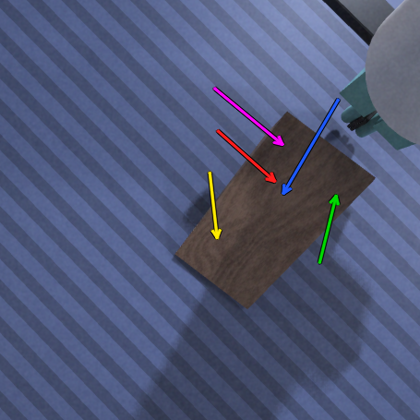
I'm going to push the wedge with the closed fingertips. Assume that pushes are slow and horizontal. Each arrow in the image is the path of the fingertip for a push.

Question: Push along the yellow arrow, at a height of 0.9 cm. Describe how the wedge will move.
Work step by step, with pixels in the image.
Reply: The push goes from (209, 172) to (217, 237).
In the image, it goes mostly down.
The center of mass is at (276, 201).
The push's line passes left of the center of mass.
Pushing down, left of the center of mass, turns it counterclockwise.
Answer: It slides, and turns counterclockwise by about 25° (seen from above).
